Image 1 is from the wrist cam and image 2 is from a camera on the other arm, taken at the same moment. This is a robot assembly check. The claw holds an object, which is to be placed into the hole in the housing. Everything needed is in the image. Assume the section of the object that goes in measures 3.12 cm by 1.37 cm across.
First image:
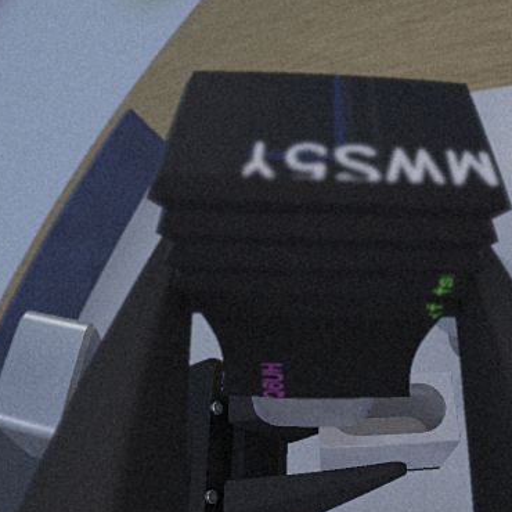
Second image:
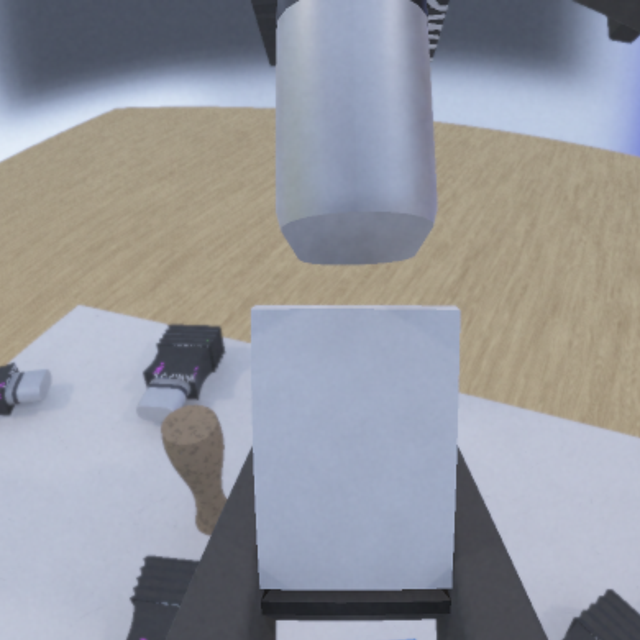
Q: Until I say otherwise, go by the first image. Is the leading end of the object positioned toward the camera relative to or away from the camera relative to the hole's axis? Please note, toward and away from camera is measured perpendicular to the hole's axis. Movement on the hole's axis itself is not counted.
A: Toward

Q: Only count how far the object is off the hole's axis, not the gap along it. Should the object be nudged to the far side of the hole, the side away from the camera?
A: Yes

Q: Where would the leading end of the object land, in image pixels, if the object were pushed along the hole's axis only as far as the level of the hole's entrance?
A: [312, 411]

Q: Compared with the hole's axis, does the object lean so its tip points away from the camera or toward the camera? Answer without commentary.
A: Toward

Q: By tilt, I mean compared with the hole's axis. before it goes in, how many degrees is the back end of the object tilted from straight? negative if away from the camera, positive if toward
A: -3°

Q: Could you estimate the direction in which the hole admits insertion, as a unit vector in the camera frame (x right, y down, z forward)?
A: [-0.04, 0.66, 0.75]

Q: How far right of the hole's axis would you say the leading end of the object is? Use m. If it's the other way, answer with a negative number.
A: -0.0207

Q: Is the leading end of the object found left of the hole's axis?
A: Yes

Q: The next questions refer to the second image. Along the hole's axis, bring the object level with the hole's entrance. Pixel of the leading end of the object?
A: [356, 304]

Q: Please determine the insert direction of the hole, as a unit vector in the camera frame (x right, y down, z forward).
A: [-0.01, 0.99, 0.15]

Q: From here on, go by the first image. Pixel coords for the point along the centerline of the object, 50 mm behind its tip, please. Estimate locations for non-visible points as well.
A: [319, 299]

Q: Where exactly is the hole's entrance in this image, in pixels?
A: [388, 409]

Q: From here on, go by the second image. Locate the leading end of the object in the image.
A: [357, 244]

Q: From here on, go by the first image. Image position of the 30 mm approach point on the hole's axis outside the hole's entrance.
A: [401, 364]

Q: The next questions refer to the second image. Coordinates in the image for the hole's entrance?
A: [355, 307]

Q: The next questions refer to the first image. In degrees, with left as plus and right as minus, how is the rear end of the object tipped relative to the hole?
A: -3°

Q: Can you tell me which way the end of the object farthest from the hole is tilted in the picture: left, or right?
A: Right

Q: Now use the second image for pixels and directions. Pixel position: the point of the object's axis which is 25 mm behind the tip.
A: [351, 22]

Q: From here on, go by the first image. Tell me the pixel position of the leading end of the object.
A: [312, 404]

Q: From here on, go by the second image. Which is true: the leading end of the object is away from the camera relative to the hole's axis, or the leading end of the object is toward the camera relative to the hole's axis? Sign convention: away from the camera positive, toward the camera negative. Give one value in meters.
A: -0.0209

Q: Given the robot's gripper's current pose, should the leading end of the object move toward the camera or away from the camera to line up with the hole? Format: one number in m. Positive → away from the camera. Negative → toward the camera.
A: +0.0209

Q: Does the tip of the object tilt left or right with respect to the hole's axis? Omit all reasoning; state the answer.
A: Right

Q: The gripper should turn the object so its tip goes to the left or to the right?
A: So the tip goes to the left.
